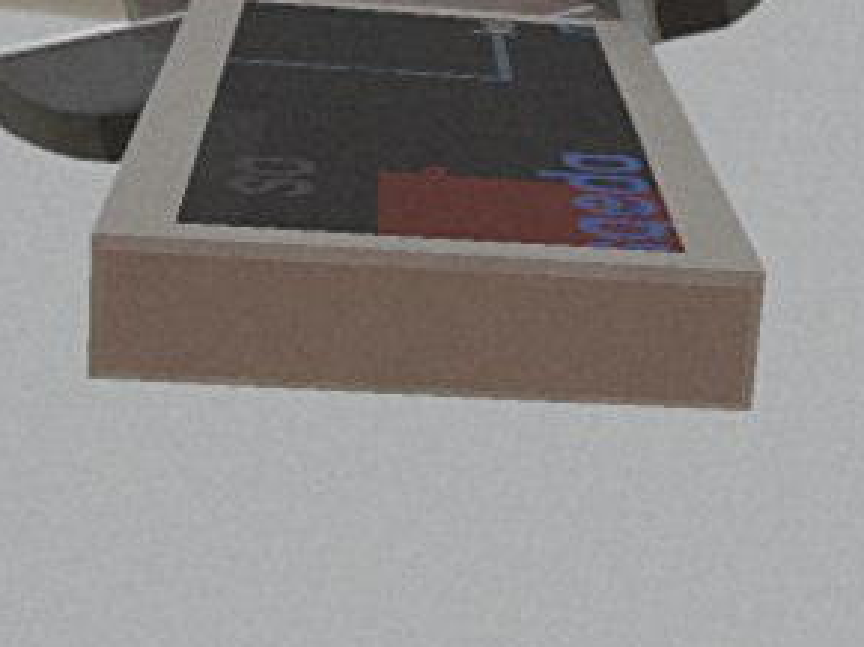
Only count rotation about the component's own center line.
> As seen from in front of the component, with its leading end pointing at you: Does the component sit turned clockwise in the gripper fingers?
Yes

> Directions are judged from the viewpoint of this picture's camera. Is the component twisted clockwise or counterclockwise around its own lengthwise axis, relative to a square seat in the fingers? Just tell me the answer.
Clockwise

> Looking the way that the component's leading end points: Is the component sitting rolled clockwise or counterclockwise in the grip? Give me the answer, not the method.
Counterclockwise

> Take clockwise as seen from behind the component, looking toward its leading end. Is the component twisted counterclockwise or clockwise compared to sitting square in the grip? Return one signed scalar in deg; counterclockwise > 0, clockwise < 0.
+16.2
